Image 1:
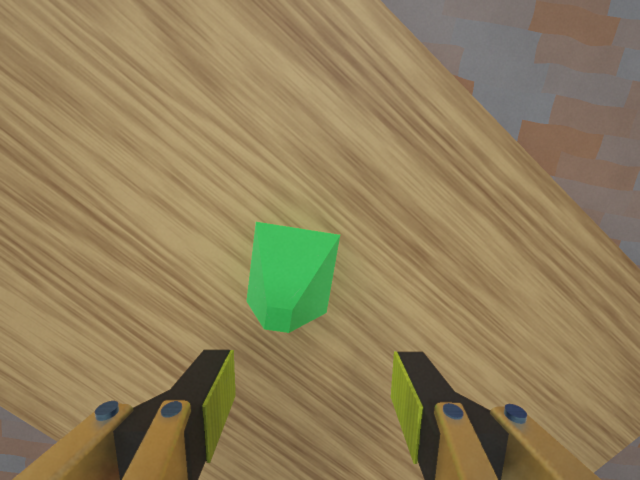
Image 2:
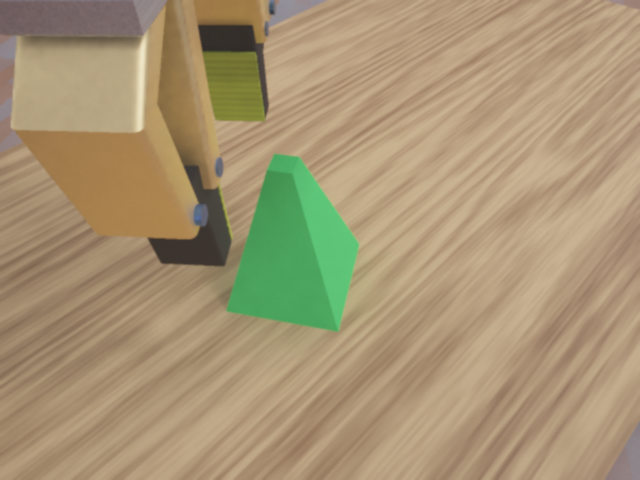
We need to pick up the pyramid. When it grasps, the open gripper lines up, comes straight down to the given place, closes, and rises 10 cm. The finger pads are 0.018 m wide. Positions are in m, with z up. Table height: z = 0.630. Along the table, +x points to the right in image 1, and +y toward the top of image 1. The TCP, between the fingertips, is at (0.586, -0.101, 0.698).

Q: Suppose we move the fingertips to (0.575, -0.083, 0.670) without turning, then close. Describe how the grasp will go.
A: It's held firmly, and lifts cleanly.

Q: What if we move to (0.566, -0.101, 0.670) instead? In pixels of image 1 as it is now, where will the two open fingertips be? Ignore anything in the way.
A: (206, 331) and (330, 332)

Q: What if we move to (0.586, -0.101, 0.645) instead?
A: (262, 307) and (366, 308)
